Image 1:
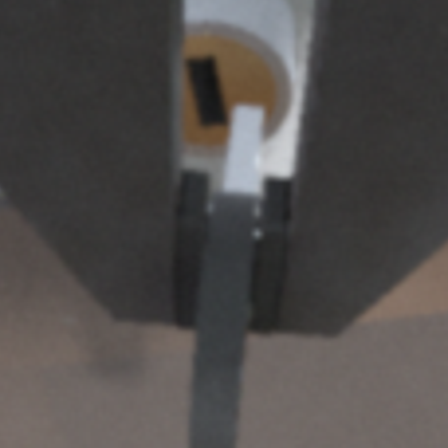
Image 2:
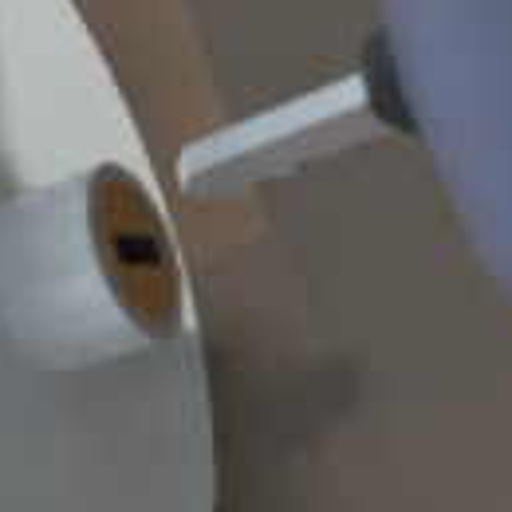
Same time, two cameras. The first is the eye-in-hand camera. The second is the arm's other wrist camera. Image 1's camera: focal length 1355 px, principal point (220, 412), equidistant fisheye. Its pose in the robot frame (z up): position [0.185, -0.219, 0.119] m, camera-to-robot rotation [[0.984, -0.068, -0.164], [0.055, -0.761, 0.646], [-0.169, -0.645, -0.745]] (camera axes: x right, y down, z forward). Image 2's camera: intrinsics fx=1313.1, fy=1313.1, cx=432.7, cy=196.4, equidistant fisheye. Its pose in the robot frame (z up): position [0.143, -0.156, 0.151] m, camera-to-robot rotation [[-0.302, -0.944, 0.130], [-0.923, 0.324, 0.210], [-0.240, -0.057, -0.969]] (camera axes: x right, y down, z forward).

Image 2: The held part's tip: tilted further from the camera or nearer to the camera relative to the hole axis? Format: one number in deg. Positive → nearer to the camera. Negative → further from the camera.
-7.2
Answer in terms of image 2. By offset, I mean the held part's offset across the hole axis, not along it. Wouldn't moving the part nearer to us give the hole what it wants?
Yes
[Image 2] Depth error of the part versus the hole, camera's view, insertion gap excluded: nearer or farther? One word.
farther
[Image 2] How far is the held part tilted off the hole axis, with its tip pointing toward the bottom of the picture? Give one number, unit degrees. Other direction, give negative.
+1.3
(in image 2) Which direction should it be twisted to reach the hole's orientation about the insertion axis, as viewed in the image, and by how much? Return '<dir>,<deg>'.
counterclockwise,12.5
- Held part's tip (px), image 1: (248, 130)
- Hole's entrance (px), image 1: (207, 91)
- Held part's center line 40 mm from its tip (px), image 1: (216, 389)
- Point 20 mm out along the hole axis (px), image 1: (194, 215)
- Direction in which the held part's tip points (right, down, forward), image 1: [0.08, -0.67, 0.74]
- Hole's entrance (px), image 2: (137, 250)
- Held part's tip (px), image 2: (187, 182)
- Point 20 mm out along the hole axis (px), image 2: (321, 183)
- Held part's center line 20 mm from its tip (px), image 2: (367, 109)
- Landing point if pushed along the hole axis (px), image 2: (126, 205)
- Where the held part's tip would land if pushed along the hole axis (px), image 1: (250, 90)
